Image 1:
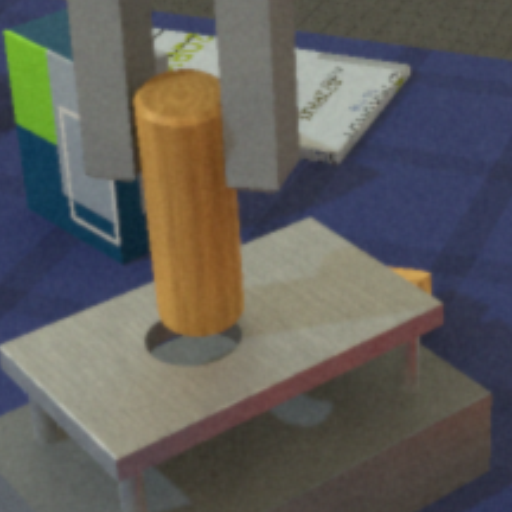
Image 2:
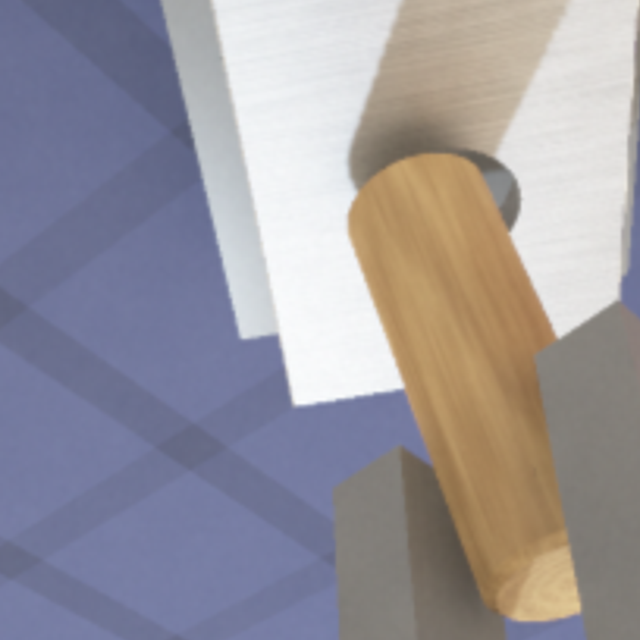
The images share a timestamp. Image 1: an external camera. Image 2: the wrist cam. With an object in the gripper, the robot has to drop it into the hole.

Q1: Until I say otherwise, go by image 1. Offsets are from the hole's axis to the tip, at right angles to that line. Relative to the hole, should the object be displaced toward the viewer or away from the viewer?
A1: Toward the viewer
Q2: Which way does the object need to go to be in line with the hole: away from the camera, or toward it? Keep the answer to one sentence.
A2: It needs to go toward the camera.
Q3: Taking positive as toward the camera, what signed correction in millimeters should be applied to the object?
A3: +6 mm
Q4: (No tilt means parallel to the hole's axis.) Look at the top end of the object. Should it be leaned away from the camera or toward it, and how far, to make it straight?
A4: Away from the camera, 10 degrees
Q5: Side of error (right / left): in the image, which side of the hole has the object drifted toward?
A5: Right
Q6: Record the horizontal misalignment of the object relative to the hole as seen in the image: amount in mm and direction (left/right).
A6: 2 mm right
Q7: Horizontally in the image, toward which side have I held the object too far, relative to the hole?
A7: The right.
